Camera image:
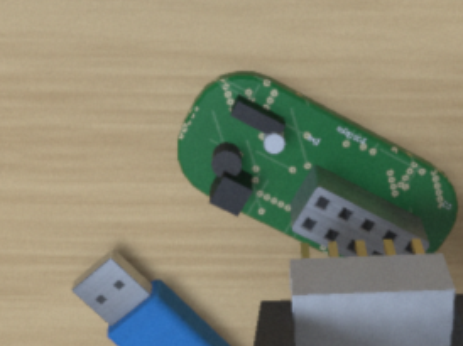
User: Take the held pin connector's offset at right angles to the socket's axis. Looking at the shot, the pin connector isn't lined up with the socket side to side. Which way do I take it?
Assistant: Right
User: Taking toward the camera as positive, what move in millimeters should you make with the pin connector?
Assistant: -2.1 mm
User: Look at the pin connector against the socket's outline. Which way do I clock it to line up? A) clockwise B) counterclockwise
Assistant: A
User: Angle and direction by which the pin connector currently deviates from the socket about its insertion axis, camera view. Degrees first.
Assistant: 30.8° counterclockwise
